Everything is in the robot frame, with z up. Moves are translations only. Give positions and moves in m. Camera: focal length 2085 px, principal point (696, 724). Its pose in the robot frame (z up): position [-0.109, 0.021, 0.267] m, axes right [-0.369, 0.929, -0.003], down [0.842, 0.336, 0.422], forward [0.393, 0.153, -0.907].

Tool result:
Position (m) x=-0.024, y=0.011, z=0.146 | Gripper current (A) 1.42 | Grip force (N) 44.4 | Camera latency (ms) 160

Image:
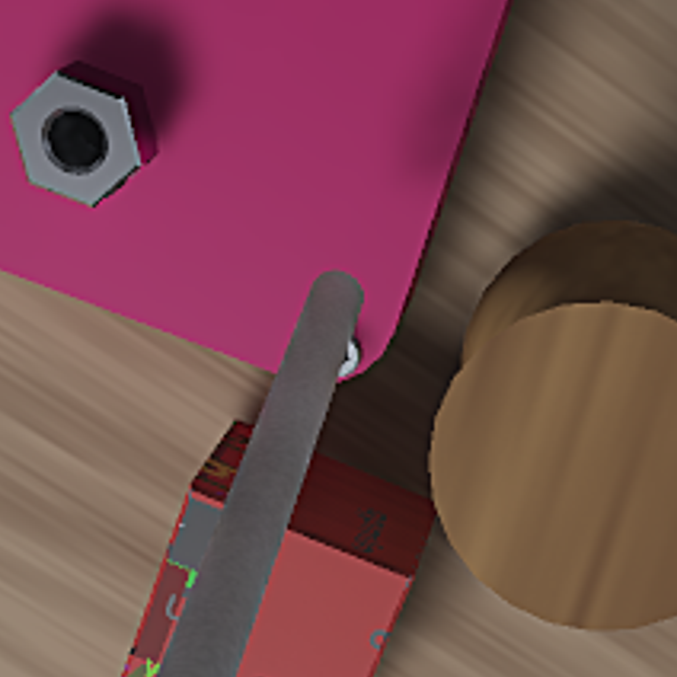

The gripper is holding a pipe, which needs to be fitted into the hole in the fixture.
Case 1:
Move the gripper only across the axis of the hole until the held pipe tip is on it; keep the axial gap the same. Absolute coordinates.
x=-0.028, y=-0.022, z=0.146

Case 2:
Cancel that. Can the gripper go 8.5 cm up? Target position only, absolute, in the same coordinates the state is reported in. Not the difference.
x=-0.024, y=0.011, z=0.231
